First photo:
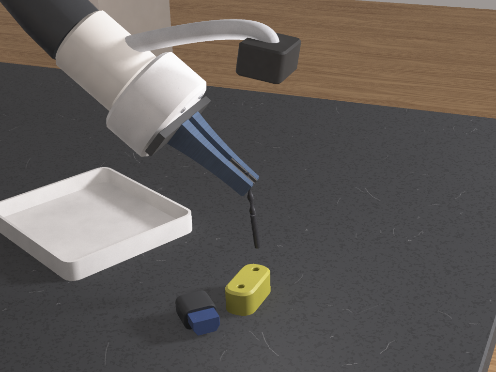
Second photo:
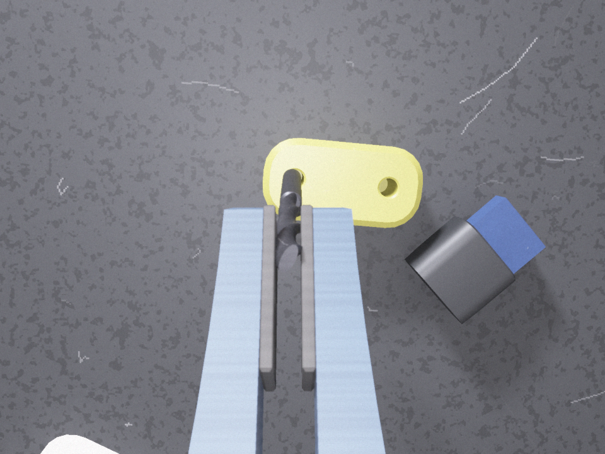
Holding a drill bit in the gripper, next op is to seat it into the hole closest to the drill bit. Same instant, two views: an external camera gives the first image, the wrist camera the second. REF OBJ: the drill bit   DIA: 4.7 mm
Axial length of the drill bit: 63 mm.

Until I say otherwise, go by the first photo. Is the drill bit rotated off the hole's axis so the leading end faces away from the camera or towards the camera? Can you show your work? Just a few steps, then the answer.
Leading end at [257, 247]
50 mm back along its center line: [248, 187]
If it were straight, that would be at [255, 189]
The difference has a component of 2.0 px away from the camera
At about 0.57 px/mm, that's 2.0 / 0.57 = 3.5 mm
Its back end leans asin(3.5 / 50) = 4° that way, so its leading end points towards the camera
=> Towards

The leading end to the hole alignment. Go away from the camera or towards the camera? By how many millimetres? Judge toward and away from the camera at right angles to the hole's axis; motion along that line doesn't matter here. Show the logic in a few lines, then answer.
Leading end at [257, 247], hole at [255, 269]
Gap along the axis ≈ 18.9 mm
Pushed straight in, it lands at [258, 268]
Its miss has a component of 0.4 px away from the camera
Scale that way ≈ 0.66 px/mm
Offset = 0.4 / 0.66 = 0.6 mm
=> Towards, 0.6 mm

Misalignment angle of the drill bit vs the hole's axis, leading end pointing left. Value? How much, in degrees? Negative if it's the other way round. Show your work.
Leading end at [257, 247]
50 mm back along its center line: [248, 187]
If it were straight, that would be at [255, 189]
The difference has a component of 6.9 px left
At about 1.33 px/mm, that's 6.9 / 1.33 = 5.2 mm
Its back end leans asin(5.2 / 50) = 6° that way, so its leading end points right
=> -6

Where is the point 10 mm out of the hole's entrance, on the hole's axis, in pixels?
[255, 257]

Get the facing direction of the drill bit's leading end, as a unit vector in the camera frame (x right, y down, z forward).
[0.13, 0.92, 0.36]

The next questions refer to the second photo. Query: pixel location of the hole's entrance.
[294, 179]

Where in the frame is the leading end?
[291, 177]

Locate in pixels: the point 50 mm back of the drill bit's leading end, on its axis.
[289, 233]

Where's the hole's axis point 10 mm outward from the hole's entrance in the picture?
[295, 182]

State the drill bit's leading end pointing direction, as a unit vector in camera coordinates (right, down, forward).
[-0.01, -0.27, 0.96]

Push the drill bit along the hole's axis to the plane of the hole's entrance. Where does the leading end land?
[290, 173]

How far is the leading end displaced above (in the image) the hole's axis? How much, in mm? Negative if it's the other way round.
1.7
